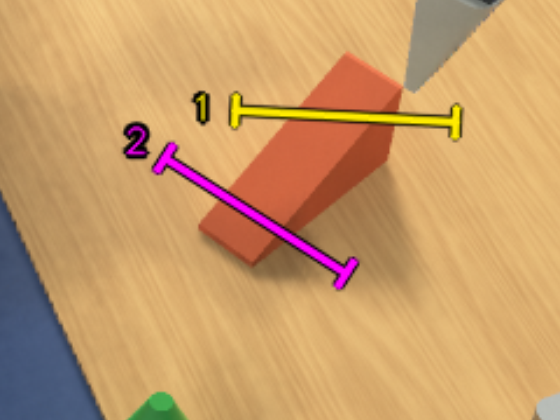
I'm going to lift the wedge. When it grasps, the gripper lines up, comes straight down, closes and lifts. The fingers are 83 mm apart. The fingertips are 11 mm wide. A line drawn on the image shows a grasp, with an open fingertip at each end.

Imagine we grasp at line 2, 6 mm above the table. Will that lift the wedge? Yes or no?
Yes
